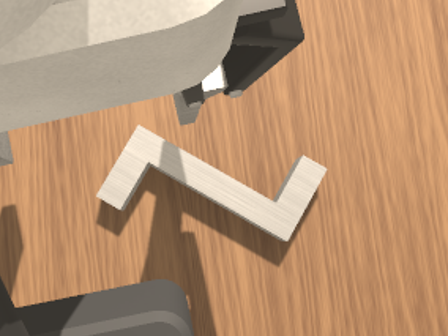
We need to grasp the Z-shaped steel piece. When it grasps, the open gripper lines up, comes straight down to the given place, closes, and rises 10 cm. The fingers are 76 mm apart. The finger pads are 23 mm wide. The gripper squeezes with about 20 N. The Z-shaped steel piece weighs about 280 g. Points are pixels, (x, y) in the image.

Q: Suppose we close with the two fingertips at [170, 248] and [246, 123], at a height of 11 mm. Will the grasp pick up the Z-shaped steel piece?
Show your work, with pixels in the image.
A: Way in: clear.
The fingers overlap it by 6 mm from their tips.
Width at the pads: 14 mm
Once gripped, the pads press on it head-on.
Weight: about 280 g
Center of mass: [211, 183], 1 mm horizontally from the middle of where it's gripped
The pads can hold that.
Answer: Yes
